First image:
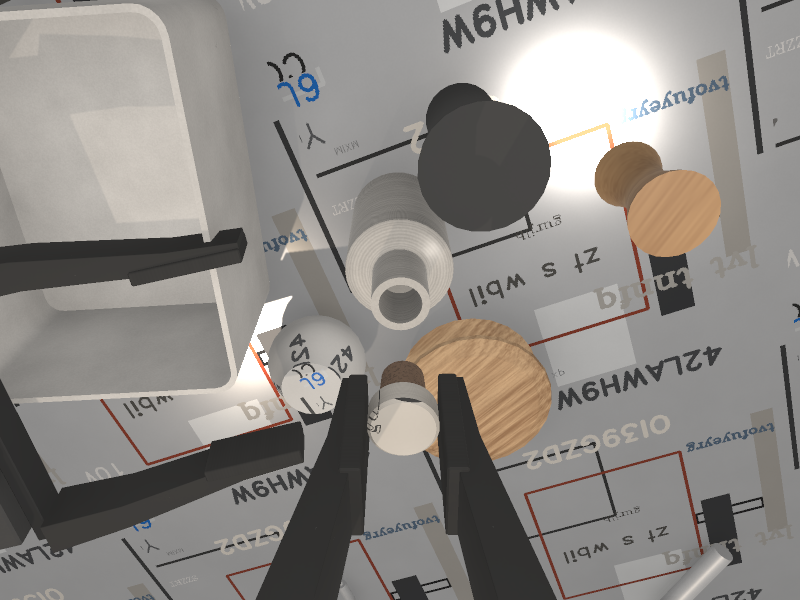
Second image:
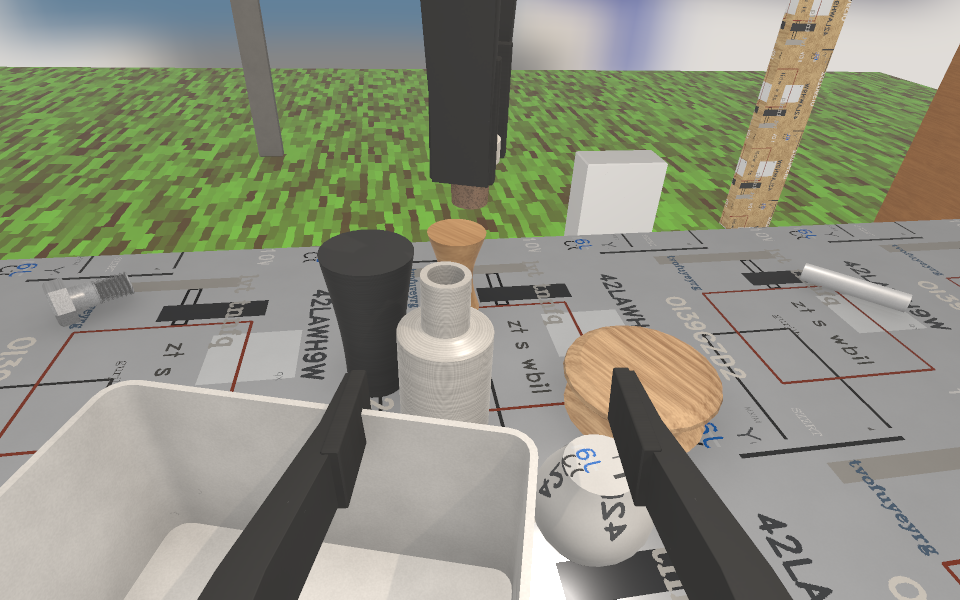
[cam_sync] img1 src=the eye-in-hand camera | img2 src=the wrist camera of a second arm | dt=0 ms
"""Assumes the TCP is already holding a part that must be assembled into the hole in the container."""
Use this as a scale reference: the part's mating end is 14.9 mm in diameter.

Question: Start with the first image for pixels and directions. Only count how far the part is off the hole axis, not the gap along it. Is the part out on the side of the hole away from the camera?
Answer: Yes
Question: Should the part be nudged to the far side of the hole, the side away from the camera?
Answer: No
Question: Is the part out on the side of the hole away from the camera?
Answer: Yes
